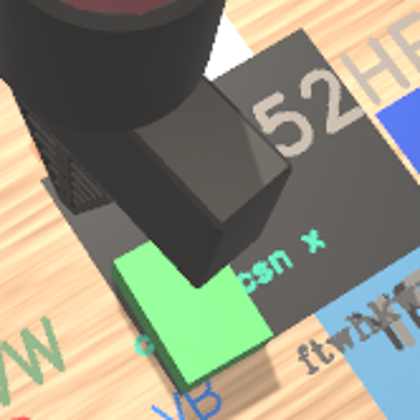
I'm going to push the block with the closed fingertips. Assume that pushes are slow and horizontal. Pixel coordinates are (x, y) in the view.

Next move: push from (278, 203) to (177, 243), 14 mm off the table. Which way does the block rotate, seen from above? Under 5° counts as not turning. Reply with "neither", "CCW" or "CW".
CCW
